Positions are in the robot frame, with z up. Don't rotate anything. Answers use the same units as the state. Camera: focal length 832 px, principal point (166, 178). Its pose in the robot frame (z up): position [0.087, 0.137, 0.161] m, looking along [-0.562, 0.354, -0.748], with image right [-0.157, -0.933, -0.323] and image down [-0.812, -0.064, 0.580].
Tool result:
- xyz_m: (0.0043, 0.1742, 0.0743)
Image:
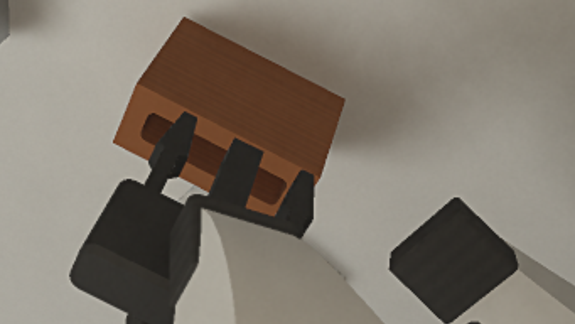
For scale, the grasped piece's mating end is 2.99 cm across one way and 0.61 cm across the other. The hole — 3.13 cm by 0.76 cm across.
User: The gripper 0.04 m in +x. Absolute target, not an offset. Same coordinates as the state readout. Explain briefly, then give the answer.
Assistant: Now at (0.0043, 0.1742, 0.0743)
Move by (0.0400, 0.0000, 0.0000)
x: 0.0043 + 0.0400 = 0.0443
y: 0.1742 + 0.0000 = 0.1742
z: 0.0743 + 0.0000 = 0.0743
Answer: (0.0443, 0.1742, 0.0743)
